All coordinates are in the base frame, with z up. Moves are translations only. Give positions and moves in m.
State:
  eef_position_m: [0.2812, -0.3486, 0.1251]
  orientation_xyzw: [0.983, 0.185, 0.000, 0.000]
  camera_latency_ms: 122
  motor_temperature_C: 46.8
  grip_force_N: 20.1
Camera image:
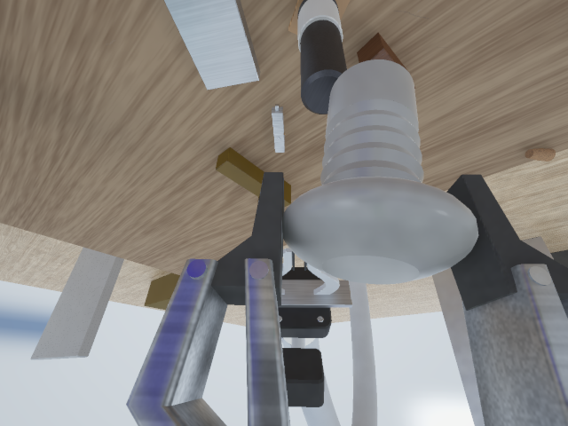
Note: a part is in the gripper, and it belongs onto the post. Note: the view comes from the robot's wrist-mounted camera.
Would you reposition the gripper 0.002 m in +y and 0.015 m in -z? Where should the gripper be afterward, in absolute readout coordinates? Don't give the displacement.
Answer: [0.2812, -0.3466, 0.1101]

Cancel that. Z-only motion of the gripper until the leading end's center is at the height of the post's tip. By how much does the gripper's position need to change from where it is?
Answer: [0.0000, 0.0000, -0.0151]
